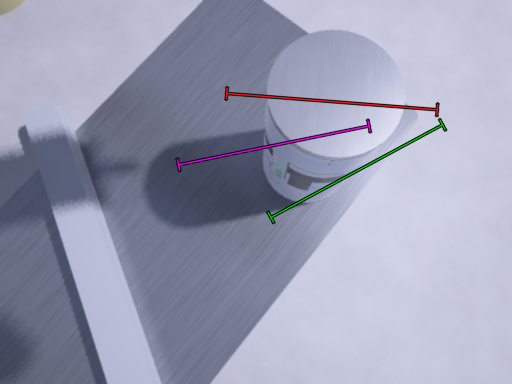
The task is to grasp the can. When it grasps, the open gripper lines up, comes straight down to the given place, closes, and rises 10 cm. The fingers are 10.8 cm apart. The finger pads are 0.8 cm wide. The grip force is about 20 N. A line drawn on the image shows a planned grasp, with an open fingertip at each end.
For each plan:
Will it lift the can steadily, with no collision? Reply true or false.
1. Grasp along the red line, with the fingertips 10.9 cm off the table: true
